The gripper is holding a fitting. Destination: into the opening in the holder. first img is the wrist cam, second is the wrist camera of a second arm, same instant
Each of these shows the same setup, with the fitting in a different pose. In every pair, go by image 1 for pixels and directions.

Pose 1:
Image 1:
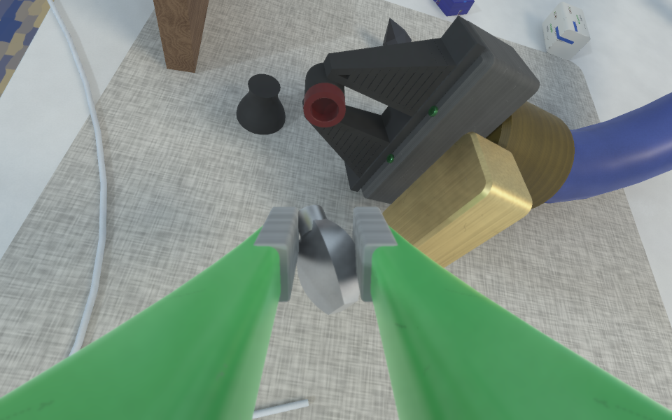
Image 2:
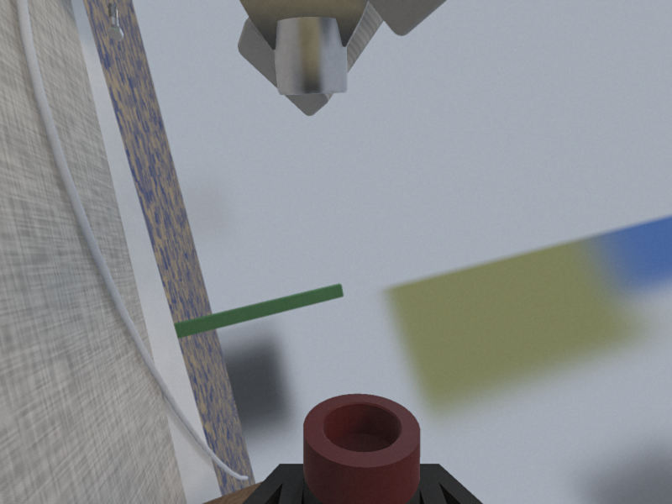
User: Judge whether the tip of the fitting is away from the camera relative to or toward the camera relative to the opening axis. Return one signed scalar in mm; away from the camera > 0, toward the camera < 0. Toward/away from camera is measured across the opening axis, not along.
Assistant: 6
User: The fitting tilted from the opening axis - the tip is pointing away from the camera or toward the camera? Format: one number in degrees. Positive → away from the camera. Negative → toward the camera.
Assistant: -12
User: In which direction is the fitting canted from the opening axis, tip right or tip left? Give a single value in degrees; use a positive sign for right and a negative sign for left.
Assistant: -20
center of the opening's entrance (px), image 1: [324, 110]

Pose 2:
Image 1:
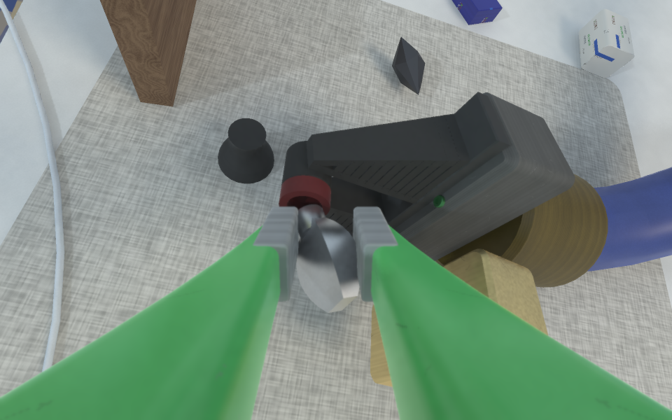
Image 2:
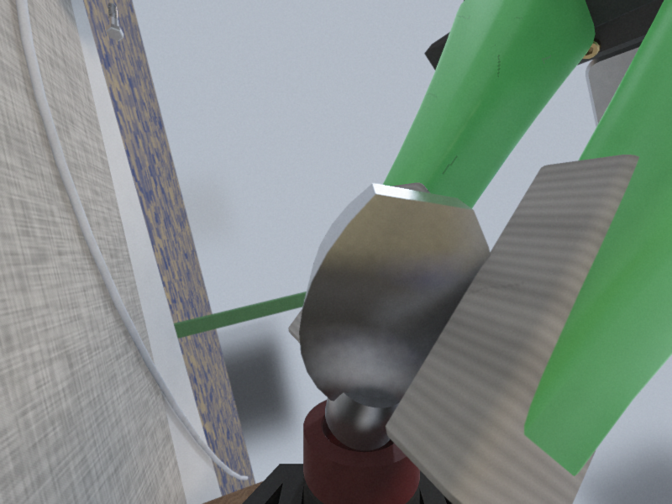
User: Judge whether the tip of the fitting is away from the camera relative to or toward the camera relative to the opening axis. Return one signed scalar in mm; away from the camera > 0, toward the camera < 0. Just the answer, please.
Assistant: 1
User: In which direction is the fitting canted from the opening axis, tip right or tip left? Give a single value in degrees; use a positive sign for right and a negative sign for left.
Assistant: -22
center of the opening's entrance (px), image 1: [304, 206]

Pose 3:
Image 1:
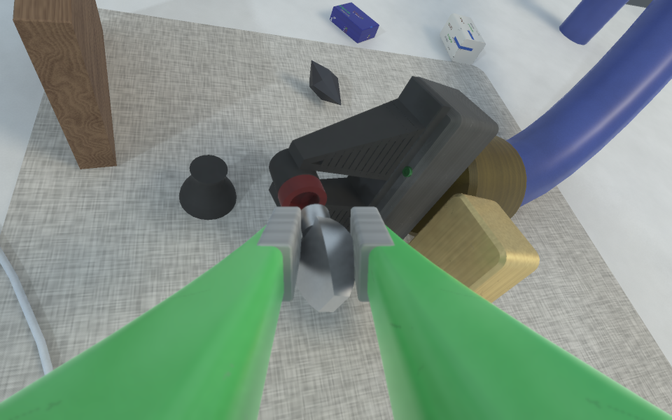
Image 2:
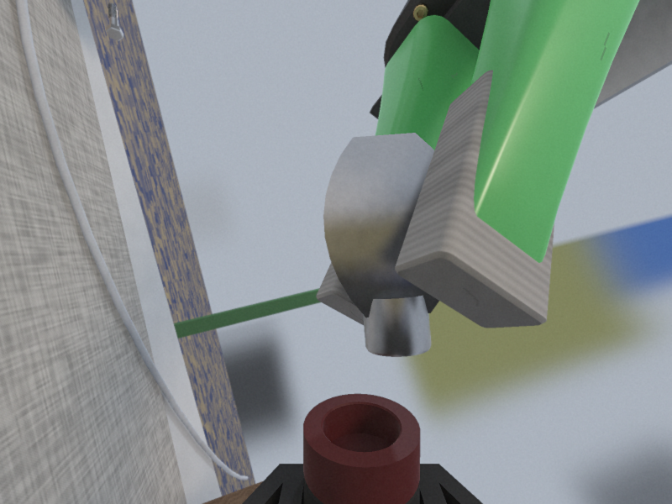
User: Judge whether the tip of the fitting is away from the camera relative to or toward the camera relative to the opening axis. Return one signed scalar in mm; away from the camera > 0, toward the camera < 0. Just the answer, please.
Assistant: -7
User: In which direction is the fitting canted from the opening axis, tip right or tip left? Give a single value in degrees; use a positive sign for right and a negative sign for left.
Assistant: 7
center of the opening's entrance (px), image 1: [304, 203]

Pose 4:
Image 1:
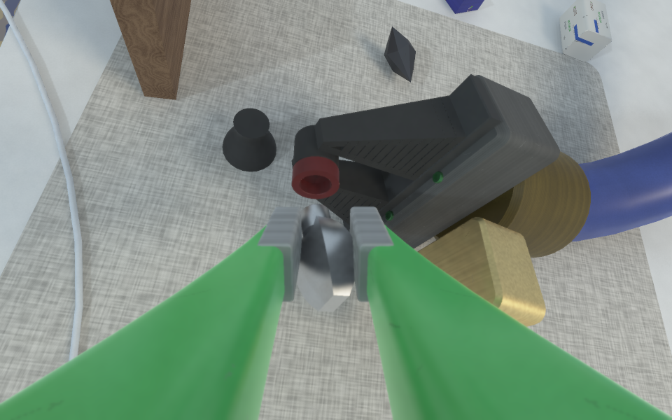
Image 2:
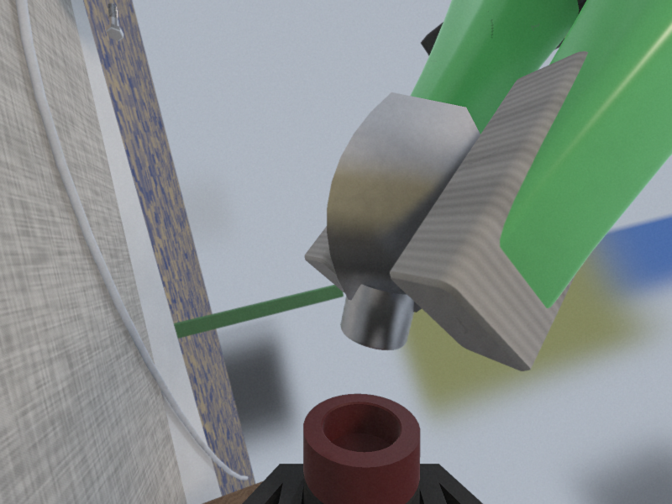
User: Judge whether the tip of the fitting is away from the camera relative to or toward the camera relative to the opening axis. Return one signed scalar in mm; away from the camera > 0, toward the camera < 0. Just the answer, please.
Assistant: -2
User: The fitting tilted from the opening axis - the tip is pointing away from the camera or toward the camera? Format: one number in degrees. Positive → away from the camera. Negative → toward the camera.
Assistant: 7
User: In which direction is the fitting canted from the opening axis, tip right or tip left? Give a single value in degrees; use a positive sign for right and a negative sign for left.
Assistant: -10
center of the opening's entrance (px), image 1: [315, 185]

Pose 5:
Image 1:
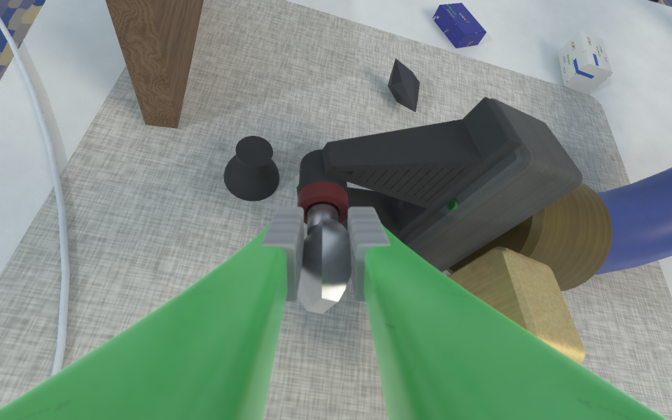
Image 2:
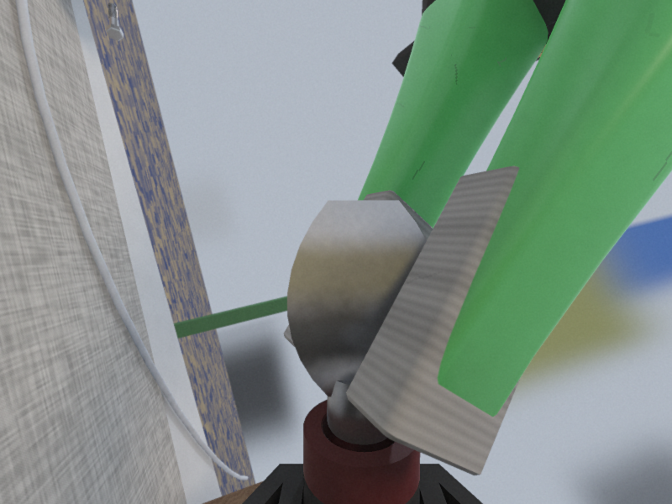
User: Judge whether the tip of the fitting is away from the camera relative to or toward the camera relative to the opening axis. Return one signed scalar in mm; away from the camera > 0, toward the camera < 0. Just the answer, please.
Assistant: 0
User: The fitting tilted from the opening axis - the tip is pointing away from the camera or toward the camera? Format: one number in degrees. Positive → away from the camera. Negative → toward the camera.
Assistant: 0
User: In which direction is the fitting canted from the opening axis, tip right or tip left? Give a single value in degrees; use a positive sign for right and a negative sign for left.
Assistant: 0
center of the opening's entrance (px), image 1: [322, 212]

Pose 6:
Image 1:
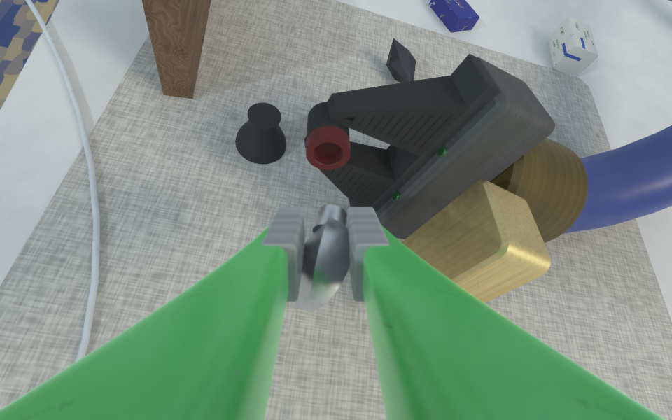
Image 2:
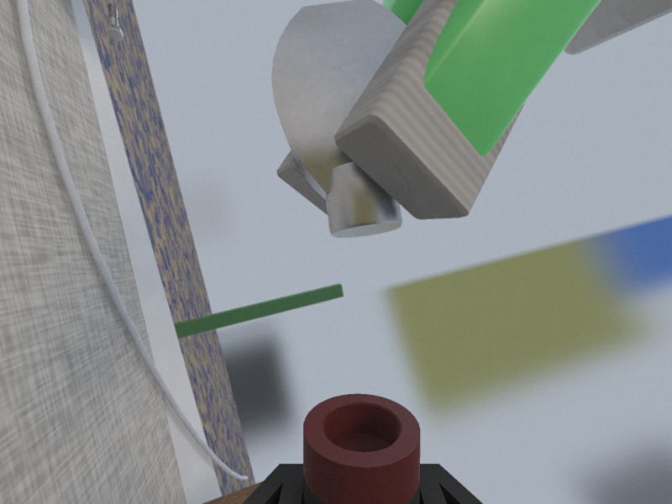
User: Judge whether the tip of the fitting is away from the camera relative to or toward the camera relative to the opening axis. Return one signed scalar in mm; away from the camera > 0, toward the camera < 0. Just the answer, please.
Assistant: 0
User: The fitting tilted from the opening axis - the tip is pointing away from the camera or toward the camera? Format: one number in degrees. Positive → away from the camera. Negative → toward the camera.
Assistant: -2
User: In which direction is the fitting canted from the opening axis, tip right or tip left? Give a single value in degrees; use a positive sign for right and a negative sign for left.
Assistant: 12
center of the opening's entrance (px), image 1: [328, 154]
